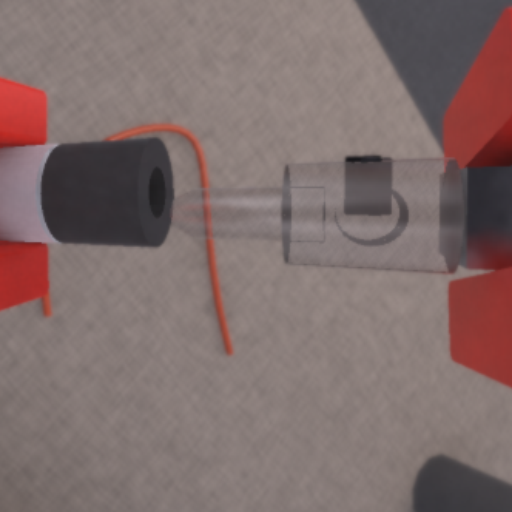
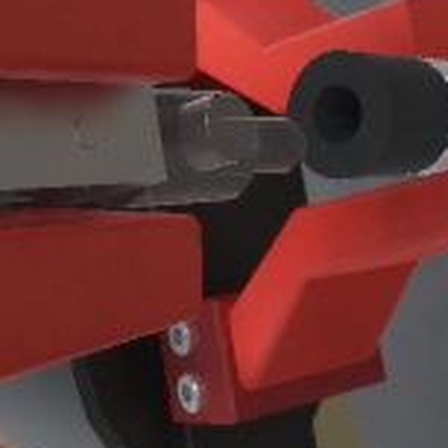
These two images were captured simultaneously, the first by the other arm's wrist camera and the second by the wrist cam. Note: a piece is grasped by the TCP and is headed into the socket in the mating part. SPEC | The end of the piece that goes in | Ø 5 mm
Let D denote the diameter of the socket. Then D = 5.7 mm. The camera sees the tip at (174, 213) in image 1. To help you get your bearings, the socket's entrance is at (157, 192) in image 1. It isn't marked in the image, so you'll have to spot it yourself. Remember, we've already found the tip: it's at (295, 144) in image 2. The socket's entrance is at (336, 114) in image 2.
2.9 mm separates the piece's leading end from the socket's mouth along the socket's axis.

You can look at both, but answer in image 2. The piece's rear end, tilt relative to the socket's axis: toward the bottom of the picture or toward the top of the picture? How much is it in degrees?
0°
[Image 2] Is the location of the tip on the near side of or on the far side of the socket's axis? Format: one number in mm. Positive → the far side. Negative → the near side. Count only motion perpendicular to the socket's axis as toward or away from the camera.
+2.6
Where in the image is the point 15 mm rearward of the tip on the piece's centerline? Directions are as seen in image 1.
(345, 214)
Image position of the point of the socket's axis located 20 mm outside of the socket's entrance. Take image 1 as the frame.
(372, 190)
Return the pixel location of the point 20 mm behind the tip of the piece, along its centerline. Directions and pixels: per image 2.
(133, 147)
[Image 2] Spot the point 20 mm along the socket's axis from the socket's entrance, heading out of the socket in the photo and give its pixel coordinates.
(183, 111)
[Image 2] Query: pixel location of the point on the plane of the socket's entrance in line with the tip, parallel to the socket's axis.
(314, 144)
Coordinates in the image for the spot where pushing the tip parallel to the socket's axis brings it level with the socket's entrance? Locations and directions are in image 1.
(147, 212)
